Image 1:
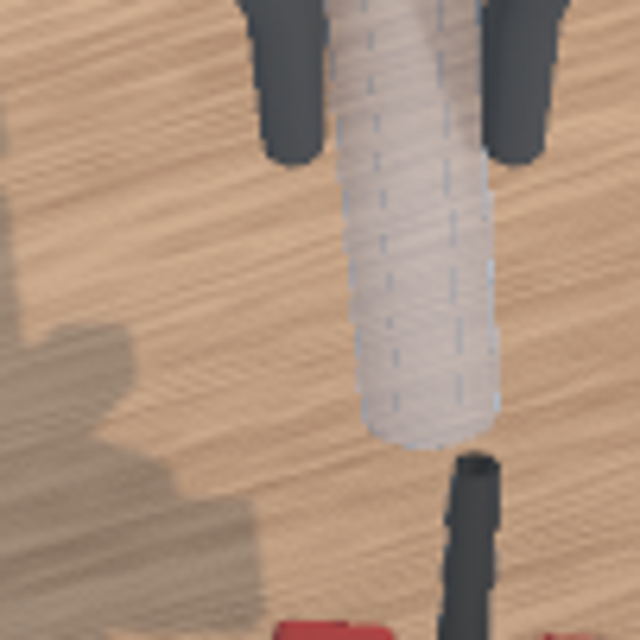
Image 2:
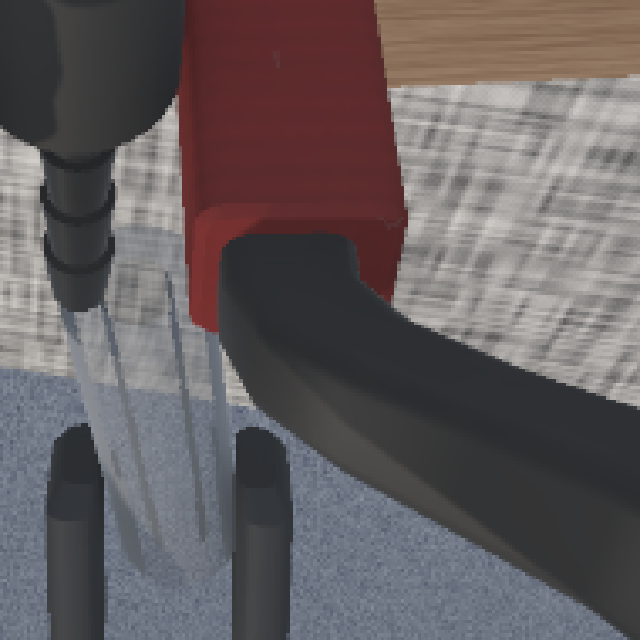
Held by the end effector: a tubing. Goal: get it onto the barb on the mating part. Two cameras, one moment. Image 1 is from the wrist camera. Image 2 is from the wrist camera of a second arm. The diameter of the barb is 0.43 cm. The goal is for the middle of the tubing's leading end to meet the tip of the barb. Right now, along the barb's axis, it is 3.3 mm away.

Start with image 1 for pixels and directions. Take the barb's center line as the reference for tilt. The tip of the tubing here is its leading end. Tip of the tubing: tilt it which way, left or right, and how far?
6° to the left

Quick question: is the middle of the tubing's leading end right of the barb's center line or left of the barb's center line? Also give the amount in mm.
Left, 3.6 mm

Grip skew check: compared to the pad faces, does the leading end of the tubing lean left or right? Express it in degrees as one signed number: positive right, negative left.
4

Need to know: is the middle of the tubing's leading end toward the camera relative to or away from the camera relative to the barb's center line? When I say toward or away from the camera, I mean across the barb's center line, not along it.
Away

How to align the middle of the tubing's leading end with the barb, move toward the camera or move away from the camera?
Toward
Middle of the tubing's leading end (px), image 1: (430, 412)
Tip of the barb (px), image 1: (476, 465)
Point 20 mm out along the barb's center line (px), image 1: (495, 228)
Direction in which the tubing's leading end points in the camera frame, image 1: [0.08, 0.81, 0.58]
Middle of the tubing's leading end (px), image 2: (135, 291)
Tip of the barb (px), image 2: (79, 287)
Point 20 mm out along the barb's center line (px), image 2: (80, 429)
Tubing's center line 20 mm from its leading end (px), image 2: (159, 419)
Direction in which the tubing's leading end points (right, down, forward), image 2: [-0.16, -0.49, -0.86]
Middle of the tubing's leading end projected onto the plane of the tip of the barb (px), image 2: (136, 264)
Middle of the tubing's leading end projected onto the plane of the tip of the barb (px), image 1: (428, 448)
